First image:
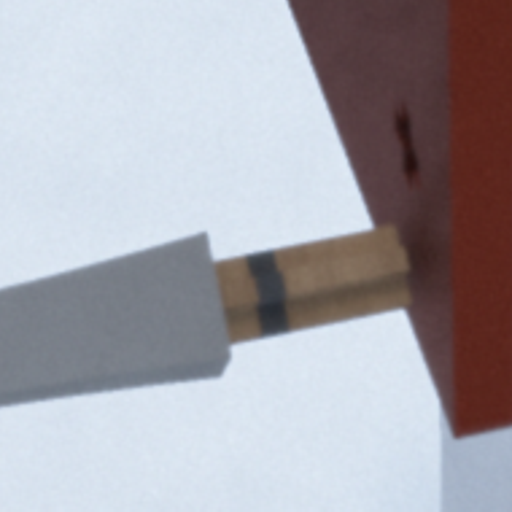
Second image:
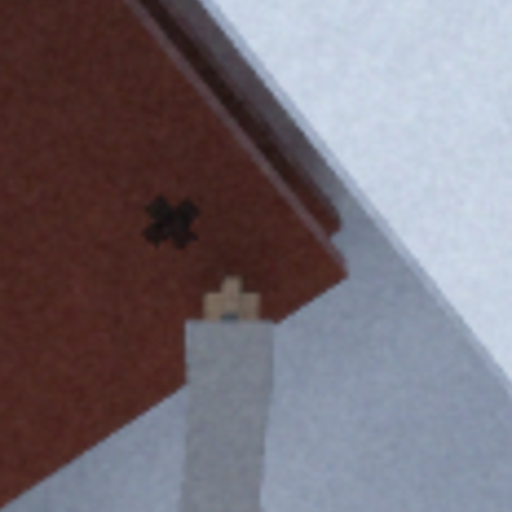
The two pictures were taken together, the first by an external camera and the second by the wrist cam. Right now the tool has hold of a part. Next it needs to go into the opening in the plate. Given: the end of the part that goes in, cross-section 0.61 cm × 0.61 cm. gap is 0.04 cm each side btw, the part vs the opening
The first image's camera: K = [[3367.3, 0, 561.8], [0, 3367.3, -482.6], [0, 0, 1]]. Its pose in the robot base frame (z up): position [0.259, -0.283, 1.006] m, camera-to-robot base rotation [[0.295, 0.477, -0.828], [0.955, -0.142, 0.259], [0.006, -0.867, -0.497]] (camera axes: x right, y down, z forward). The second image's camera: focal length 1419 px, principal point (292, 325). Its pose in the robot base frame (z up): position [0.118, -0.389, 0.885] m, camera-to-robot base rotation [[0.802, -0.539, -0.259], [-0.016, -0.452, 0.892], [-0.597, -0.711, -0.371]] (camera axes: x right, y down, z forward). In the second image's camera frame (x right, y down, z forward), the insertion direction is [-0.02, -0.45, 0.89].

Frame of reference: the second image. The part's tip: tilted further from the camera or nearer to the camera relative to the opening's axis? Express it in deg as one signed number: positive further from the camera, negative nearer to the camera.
0
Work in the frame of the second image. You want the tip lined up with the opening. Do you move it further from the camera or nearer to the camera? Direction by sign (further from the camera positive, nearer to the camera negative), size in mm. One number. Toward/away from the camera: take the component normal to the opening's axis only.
-8.9
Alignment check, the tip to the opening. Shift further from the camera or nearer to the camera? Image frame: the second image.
nearer
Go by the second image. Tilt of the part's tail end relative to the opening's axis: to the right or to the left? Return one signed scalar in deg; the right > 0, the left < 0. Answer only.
0
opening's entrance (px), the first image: (407, 146)
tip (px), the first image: (401, 266)
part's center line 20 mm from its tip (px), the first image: (142, 319)
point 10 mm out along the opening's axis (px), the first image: (275, 172)
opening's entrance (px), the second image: (171, 223)
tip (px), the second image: (232, 300)
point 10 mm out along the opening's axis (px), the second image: (166, 258)
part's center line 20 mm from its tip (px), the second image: (228, 381)
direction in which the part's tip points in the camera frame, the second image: [-0.02, -0.45, 0.89]
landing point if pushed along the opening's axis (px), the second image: (232, 298)
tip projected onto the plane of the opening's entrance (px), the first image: (408, 264)
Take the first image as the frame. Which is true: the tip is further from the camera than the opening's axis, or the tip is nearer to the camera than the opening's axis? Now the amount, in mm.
8.2 mm further
